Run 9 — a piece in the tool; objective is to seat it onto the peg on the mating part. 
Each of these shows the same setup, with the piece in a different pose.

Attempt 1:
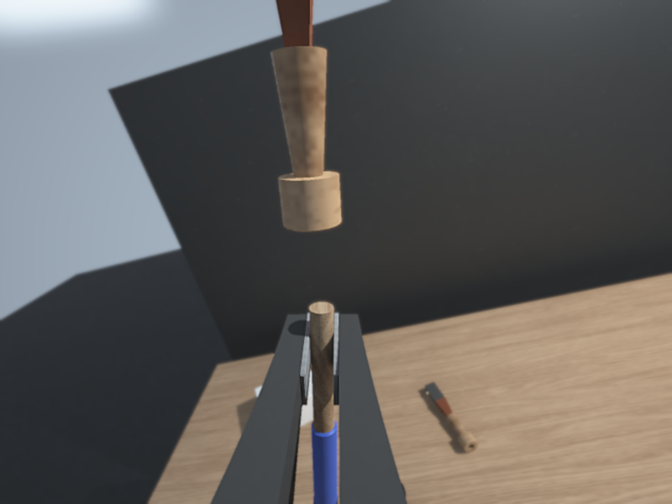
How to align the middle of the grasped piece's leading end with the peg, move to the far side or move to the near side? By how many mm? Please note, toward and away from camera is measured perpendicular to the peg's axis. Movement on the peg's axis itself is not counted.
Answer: Near side, 3.2 mm
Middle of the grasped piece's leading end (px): [312, 223]
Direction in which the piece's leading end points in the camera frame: [0.05, 0.93, 0.35]
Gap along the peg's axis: 25.2 mm

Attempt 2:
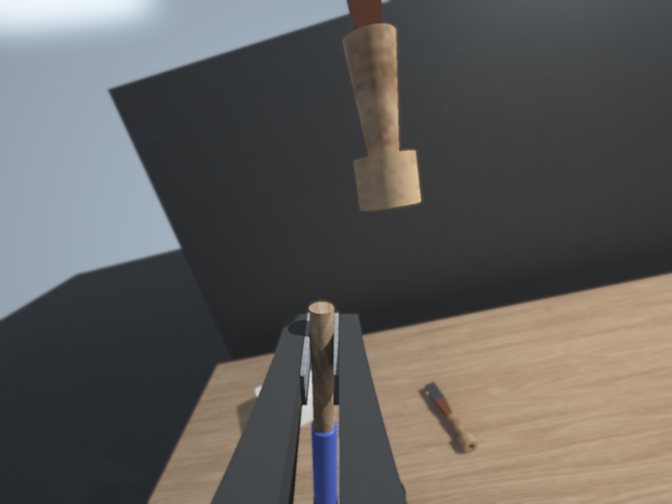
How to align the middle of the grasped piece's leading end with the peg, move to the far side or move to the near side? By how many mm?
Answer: Near side, 2.0 mm
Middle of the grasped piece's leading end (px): [390, 206]
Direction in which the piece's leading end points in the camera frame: [0.15, 0.97, 0.18]
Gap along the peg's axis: 30.4 mm

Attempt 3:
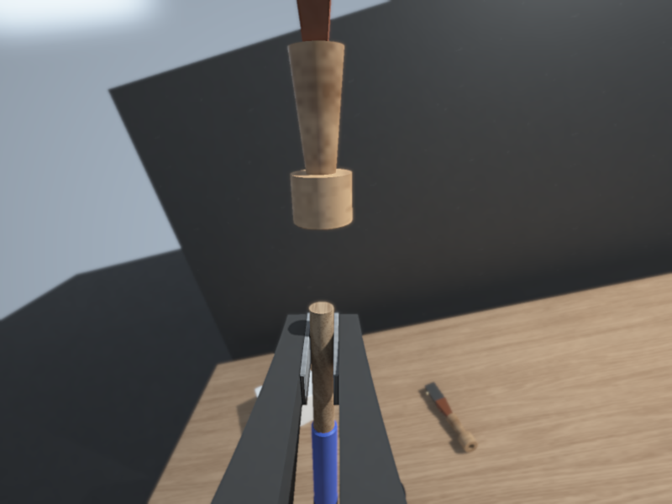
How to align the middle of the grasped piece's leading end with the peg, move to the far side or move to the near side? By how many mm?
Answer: Near side, 2.3 mm
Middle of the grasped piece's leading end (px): [322, 221]
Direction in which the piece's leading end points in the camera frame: [0.02, 0.93, 0.37]
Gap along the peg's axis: 26.0 mm

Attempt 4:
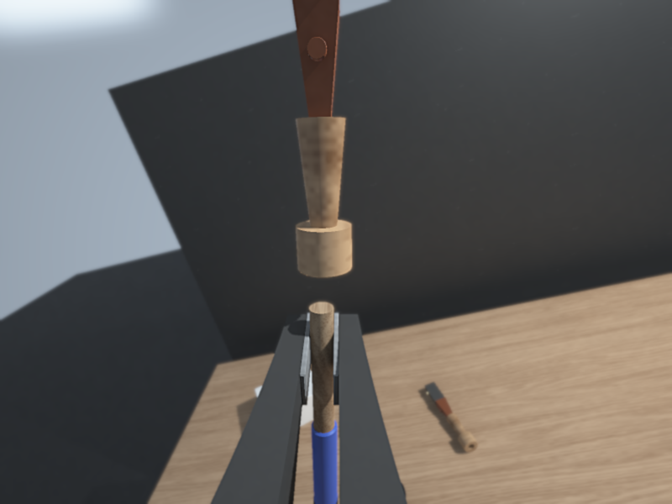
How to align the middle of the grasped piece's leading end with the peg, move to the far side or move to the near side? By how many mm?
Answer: Near side, 5.7 mm
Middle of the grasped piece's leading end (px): [324, 267]
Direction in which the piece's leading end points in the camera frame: [0.02, 0.95, 0.30]
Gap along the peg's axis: 10.5 mm

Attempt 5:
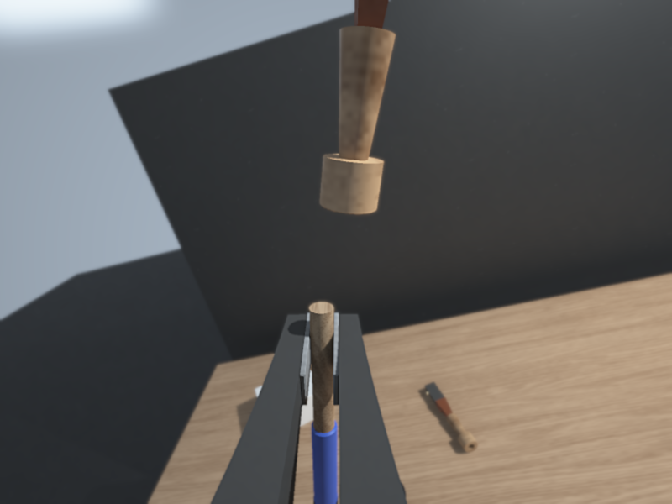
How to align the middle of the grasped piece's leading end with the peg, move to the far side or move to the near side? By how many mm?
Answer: Near side, 5.5 mm
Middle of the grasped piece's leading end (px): [348, 206]
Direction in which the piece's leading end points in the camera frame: [-0.10, 0.92, 0.38]
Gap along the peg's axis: 29.6 mm

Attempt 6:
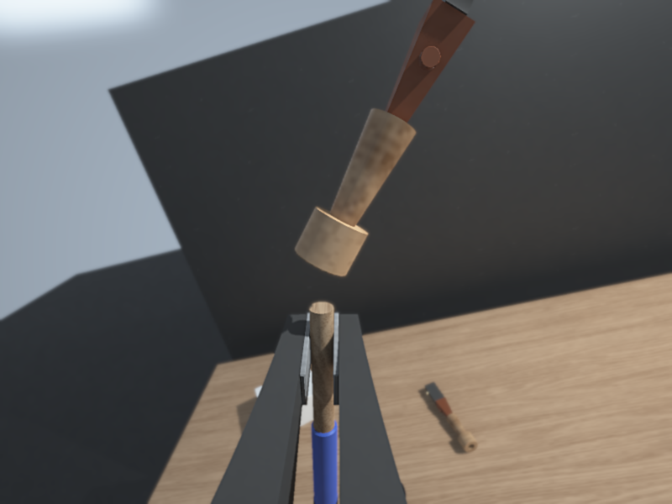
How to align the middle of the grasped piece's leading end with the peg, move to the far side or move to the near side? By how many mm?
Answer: 0.0 mm
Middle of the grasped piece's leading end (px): [320, 261]
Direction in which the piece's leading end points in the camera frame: [-0.46, 0.87, 0.18]
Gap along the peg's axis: 14.7 mm

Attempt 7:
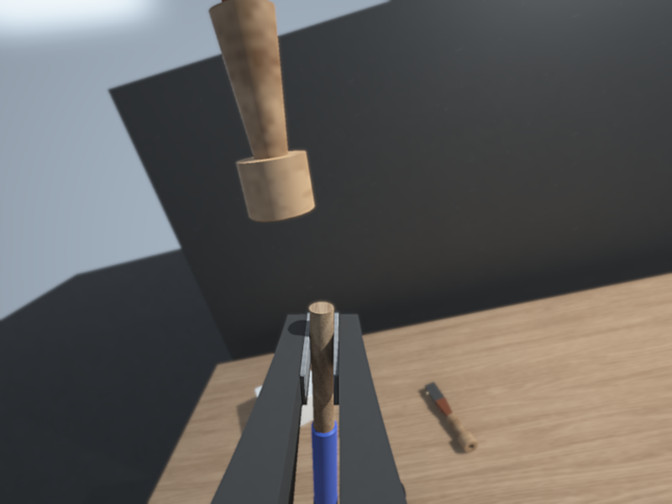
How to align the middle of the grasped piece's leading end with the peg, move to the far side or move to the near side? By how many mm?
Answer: Far side, 6.1 mm
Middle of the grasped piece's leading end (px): [282, 211]
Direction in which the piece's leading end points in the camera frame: [0.13, 0.92, 0.38]
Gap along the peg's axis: 31.0 mm

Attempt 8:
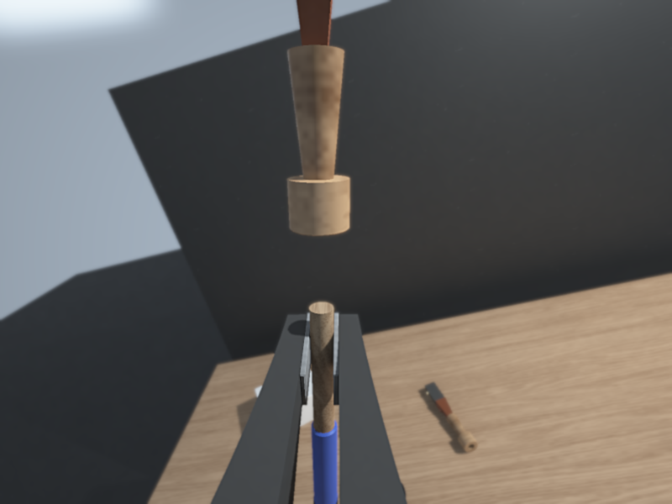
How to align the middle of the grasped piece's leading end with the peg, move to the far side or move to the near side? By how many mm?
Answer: 0.0 mm
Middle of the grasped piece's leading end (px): [319, 227]
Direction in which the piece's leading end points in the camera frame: [0.01, 0.94, 0.33]
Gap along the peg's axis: 24.8 mm
